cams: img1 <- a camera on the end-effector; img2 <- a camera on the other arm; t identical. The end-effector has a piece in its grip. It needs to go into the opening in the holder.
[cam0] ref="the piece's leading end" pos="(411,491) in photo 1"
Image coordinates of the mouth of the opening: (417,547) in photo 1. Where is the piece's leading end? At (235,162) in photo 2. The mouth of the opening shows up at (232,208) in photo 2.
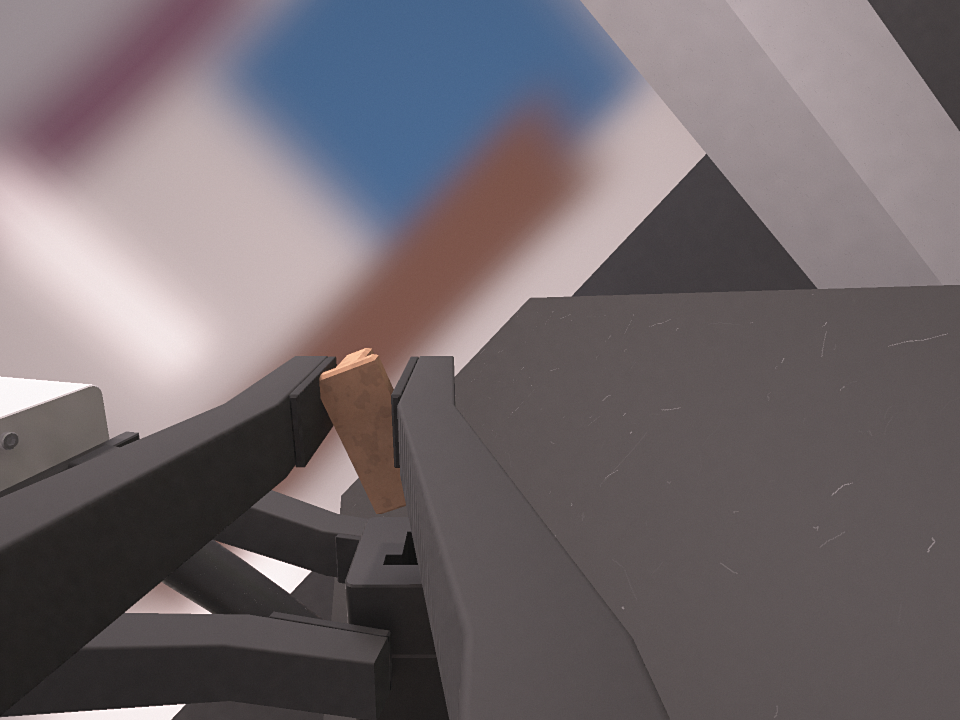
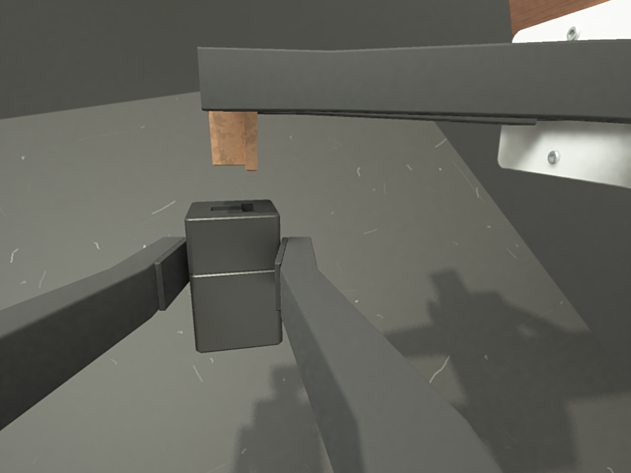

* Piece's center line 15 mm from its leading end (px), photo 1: (381,426)
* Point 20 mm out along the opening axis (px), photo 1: (414,459)
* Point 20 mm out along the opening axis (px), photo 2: (228,139)
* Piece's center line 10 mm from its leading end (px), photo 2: (233,129)
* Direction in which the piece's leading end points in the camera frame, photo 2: [-0.08, 0.81, 0.59]
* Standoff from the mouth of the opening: 13.6 mm
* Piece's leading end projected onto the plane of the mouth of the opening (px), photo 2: (237,208)
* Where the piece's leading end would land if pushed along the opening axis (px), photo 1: (413,551)
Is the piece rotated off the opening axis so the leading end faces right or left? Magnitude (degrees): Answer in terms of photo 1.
21° right
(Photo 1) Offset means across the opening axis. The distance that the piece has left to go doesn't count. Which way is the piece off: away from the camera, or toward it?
toward
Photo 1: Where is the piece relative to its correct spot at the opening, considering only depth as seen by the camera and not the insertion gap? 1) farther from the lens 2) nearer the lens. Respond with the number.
2
